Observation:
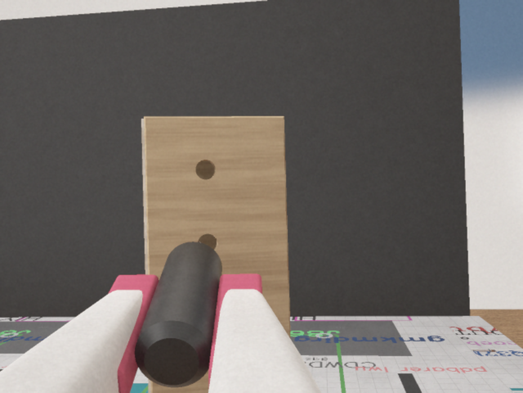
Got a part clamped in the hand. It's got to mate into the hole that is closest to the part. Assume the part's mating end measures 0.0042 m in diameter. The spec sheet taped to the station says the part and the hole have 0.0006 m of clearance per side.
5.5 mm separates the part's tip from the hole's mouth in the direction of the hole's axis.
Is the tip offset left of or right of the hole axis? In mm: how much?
Left, 2 mm

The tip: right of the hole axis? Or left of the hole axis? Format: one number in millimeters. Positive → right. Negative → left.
-2

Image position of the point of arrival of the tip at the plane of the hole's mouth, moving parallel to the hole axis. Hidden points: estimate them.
[198, 241]

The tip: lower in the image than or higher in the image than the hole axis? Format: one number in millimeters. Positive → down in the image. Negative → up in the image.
-1

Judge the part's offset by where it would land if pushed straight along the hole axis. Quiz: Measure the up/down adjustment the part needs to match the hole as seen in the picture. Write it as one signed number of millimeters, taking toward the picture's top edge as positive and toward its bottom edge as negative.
-1 mm

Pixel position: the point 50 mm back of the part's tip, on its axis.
[172, 359]

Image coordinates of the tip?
[199, 243]

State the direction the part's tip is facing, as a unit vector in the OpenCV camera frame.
[-0.02, -0.29, 0.96]

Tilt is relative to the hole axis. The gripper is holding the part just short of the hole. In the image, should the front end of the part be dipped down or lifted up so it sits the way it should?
down

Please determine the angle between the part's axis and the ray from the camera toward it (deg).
23 deg

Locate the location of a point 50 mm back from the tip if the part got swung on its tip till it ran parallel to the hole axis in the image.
[215, 266]

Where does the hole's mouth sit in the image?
[207, 243]
